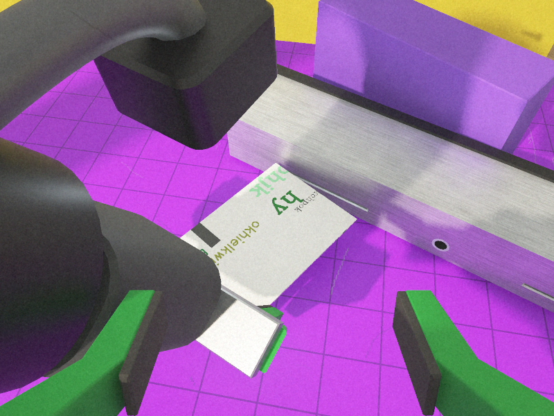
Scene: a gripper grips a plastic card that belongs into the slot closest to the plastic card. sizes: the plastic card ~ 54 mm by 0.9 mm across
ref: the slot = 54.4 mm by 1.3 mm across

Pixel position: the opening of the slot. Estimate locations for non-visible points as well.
(320, 187)

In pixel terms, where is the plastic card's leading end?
(314, 189)

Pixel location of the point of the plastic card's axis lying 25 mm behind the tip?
(281, 218)

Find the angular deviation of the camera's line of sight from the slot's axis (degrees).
53.9

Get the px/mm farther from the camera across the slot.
1.1

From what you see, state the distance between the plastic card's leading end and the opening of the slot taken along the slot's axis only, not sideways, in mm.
7

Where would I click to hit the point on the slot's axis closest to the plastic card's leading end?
(313, 196)

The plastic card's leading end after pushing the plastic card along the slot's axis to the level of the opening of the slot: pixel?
(321, 181)

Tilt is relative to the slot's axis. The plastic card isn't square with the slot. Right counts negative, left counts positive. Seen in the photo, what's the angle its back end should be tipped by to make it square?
-9.5°

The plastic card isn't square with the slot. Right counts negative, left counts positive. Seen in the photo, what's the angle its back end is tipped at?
9.5°

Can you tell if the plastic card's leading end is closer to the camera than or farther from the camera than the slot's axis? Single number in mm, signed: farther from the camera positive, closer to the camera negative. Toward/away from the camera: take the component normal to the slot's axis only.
-5

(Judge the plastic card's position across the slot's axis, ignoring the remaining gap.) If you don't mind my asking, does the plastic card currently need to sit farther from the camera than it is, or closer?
farther

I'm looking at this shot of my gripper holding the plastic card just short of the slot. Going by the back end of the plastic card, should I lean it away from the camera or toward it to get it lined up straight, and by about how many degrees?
Toward the camera, 3.7°

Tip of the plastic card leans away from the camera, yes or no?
No
